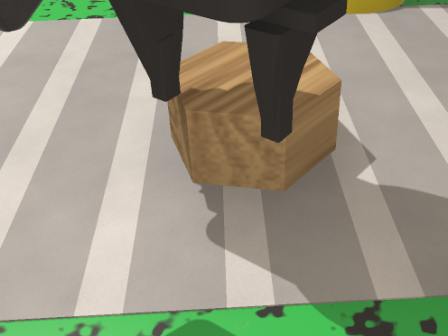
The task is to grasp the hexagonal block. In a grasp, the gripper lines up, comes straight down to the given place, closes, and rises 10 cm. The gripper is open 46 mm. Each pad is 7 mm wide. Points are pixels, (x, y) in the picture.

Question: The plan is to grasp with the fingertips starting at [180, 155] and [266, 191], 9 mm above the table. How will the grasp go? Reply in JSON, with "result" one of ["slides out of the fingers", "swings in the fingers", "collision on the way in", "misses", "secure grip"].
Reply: {"result": "collision on the way in"}
